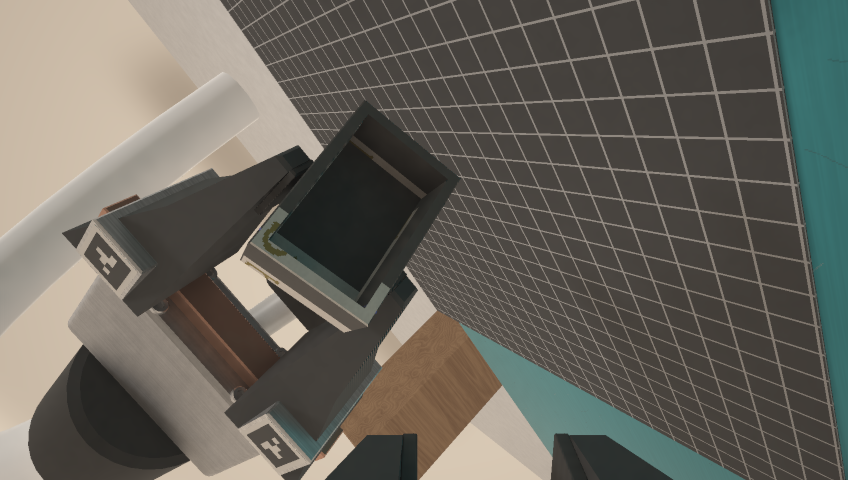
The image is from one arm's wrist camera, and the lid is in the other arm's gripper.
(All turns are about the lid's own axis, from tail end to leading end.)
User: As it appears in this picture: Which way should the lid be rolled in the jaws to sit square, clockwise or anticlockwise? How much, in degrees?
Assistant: Clockwise, 14 degrees
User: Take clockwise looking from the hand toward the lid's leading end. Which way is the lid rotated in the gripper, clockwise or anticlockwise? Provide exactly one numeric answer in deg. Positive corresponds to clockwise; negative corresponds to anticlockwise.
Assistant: 14
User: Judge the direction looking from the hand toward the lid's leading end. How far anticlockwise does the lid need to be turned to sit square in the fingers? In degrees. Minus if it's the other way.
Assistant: 14
